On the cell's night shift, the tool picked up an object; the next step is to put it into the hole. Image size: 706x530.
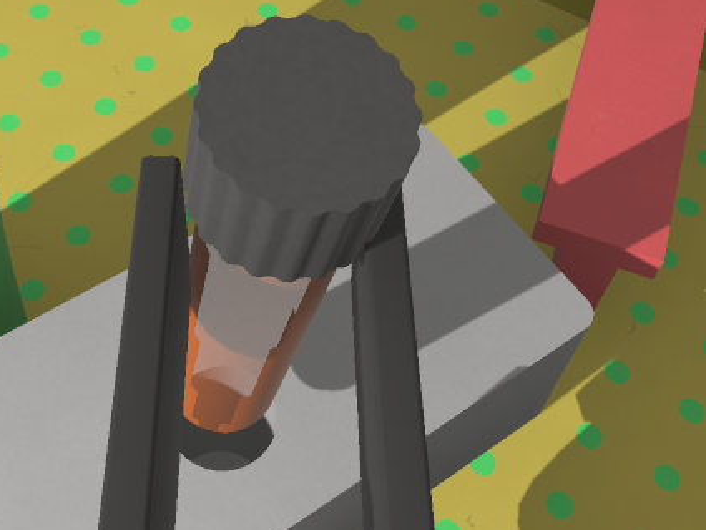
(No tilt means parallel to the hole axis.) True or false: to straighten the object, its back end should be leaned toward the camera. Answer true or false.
false
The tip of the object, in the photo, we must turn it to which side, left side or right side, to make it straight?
right
